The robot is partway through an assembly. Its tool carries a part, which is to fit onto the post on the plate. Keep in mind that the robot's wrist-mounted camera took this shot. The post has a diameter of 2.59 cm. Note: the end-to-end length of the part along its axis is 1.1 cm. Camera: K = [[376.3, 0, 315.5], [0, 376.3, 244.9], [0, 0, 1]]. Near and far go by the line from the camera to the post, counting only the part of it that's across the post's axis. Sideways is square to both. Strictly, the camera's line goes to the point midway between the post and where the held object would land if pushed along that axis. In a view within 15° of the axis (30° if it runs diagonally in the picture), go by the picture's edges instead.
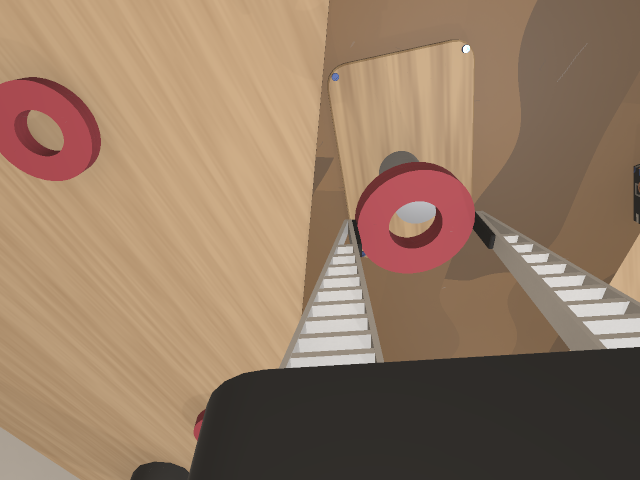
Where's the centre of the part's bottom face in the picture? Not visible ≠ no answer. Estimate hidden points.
[410, 215]
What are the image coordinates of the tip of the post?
[418, 201]
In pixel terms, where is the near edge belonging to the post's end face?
[407, 182]
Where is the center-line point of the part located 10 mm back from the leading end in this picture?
[414, 224]
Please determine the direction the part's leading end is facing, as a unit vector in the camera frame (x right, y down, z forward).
[-0.02, -0.52, 0.85]
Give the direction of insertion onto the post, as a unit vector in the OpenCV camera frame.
[-0.03, -0.51, 0.86]
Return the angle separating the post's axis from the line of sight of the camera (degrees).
29.1°
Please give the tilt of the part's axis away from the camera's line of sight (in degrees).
30.5°
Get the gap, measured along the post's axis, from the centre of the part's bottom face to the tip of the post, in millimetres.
6.4 mm
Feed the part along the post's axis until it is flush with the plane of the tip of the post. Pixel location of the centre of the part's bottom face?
[407, 210]
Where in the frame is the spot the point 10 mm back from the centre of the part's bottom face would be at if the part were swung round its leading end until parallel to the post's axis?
[415, 224]
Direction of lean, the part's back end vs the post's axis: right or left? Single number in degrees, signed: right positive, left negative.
-0.5
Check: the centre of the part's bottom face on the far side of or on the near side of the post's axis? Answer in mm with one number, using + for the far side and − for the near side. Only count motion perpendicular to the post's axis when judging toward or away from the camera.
0.9
